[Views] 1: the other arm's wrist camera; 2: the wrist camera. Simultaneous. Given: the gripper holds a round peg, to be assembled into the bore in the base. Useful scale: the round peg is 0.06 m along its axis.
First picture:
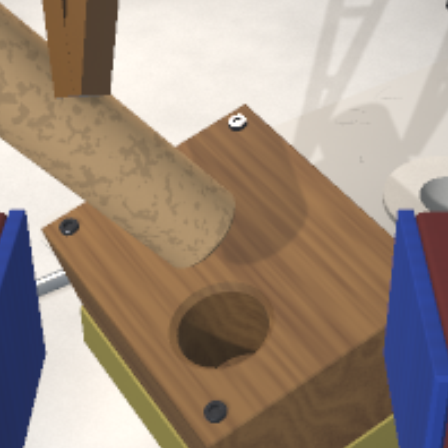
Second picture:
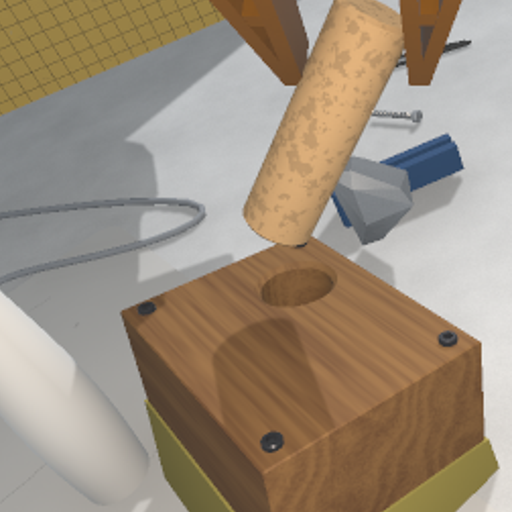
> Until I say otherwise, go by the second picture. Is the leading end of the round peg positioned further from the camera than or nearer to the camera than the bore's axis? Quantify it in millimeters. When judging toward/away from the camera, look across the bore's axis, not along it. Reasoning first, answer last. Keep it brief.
The second picture: tip at (276, 225), bore at (295, 283)
The first picture: tip at (204, 231), bore at (221, 324)
Let g be the gap along the axis, d the offset away from the second picture's camera, and s the offset to the right in the second picture
s ≈ -2.4 mm
In the second picture it looks 15.2 mm out along the axis: 0.85 g + 0.52 d = 15.2
In the first picture it looks 18.3 mm out along the axis: 0.63 g - 0.76 d + 0.14 s = 18.3
Solving: g = 21.8 mm, d = -6.4 mm
=> 6.4 mm nearer

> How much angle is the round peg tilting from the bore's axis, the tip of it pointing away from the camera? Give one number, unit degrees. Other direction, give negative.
9
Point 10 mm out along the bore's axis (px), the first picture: (209, 295)
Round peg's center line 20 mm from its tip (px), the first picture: (130, 173)
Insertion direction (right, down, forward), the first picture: [0.21, 0.59, 0.78]
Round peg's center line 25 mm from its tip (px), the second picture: (314, 143)
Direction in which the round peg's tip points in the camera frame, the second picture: [-0.44, 0.78, 0.44]
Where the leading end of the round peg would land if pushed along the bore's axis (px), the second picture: (289, 297)
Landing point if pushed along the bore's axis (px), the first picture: (229, 298)

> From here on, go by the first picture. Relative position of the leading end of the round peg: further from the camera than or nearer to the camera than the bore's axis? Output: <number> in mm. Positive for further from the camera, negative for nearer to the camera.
5.9

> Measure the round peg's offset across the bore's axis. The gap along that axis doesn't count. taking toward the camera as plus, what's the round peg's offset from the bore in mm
-5.9 mm

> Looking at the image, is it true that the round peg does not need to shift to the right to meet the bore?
Yes

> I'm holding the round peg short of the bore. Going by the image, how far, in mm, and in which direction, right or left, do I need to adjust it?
3.5 mm, left

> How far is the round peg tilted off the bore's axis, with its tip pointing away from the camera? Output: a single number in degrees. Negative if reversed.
-14

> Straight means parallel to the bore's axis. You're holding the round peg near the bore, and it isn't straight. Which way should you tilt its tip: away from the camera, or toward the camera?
away
